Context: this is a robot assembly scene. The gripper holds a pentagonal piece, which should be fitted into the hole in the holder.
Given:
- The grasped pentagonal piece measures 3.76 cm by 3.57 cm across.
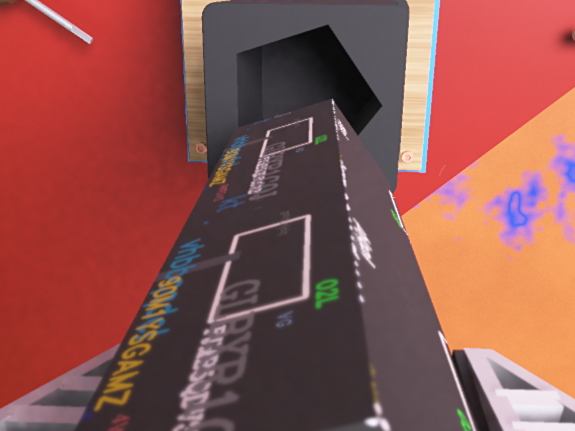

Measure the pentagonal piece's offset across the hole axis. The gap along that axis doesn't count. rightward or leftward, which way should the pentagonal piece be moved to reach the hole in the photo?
leftward
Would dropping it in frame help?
No
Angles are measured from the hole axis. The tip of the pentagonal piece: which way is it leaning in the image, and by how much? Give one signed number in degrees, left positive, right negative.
6°
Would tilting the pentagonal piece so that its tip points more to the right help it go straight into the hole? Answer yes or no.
yes
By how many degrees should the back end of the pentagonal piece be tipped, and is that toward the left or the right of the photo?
6°, toward the left.
